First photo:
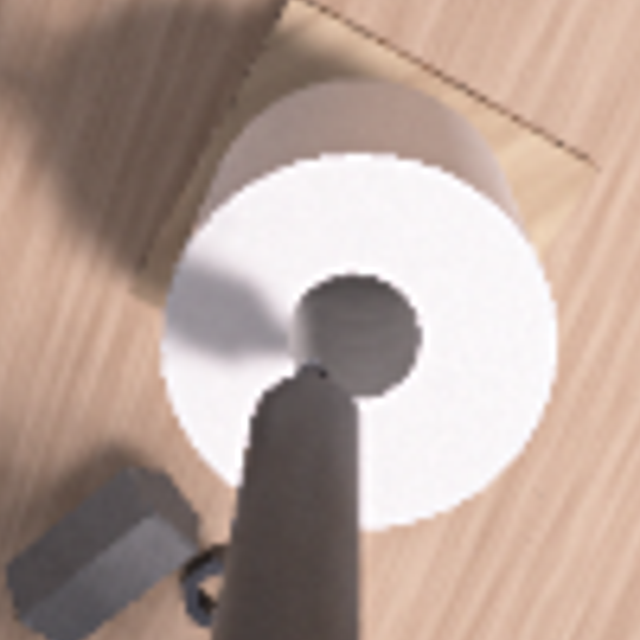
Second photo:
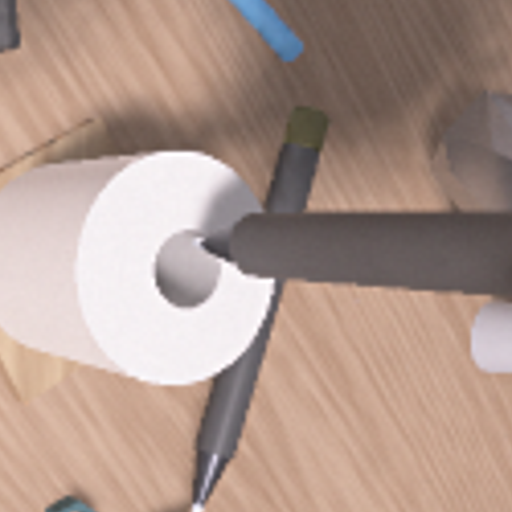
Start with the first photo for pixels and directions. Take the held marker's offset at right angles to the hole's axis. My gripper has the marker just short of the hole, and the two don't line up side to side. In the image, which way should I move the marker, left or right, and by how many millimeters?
Right, 5 mm

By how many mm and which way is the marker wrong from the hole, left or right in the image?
5 mm left

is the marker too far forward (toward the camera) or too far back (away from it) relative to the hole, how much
too far back, 3 mm

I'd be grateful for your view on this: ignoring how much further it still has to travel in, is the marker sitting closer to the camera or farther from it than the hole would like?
farther

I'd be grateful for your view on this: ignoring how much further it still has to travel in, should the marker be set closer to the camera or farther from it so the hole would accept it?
closer
